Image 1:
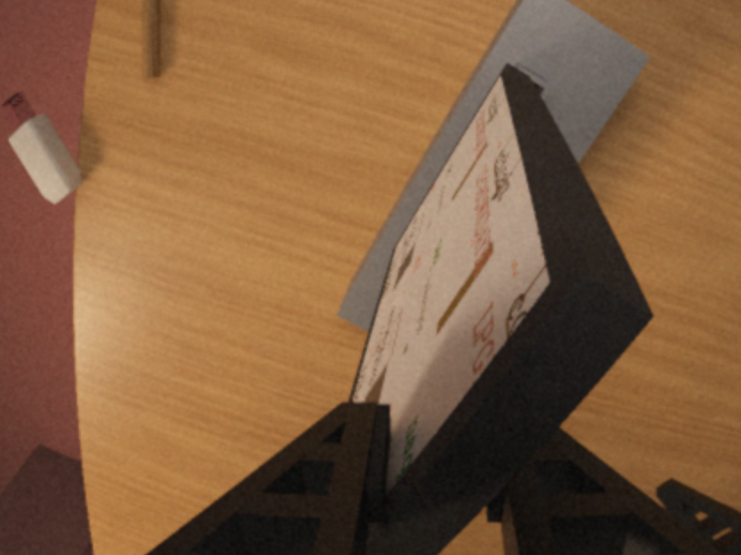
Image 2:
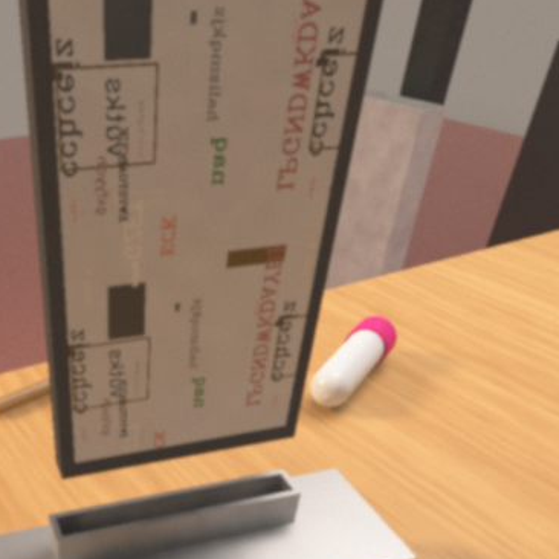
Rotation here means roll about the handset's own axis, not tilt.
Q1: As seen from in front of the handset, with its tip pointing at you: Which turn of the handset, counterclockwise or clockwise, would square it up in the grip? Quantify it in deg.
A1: 29.5° clockwise
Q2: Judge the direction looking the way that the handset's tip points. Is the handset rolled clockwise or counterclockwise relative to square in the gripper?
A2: Clockwise
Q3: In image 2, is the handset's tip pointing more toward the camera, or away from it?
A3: Away
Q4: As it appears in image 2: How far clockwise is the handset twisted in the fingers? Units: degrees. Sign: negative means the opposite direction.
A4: 29.5
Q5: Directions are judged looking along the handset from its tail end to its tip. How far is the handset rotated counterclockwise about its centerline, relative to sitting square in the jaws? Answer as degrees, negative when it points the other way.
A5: -29.5
